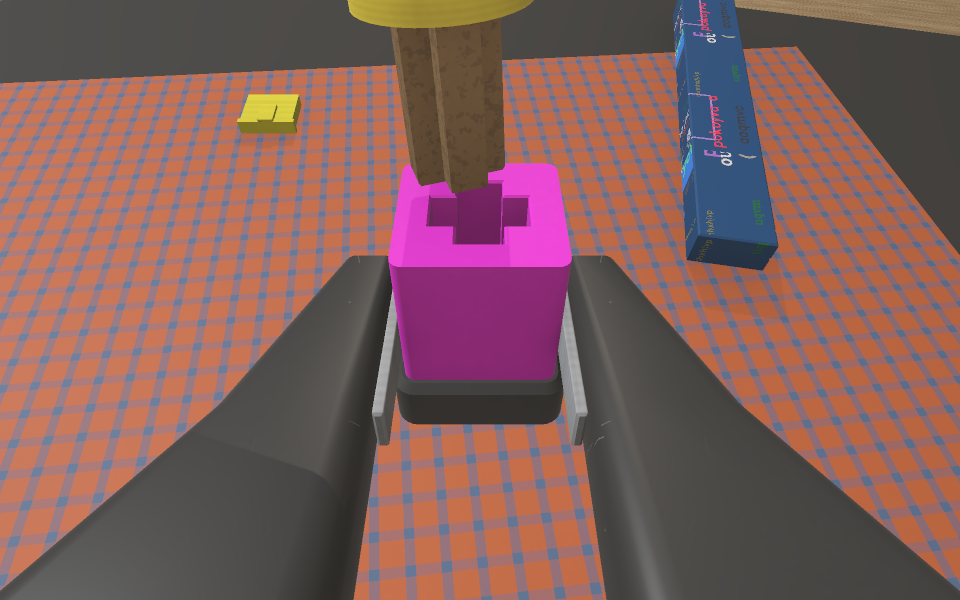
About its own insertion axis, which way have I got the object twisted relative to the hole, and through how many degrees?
Counterclockwise, through 17 degrees.
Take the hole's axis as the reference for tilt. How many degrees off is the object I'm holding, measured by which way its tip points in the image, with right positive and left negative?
3°
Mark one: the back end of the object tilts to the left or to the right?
left
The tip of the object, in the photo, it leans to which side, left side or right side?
right
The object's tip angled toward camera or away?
toward
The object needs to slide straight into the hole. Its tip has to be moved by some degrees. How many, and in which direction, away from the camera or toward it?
4 degrees, away from the camera.
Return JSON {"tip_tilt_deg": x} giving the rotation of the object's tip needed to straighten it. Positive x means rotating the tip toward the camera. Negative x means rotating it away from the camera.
{"tip_tilt_deg": -4}
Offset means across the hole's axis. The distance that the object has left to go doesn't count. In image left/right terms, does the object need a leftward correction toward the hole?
No
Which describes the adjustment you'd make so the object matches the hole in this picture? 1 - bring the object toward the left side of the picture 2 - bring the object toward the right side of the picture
2
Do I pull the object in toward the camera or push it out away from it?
Pull it in toward the camera, 5 mm.
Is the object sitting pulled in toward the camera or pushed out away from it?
Pushed out away from the camera, 5 mm.
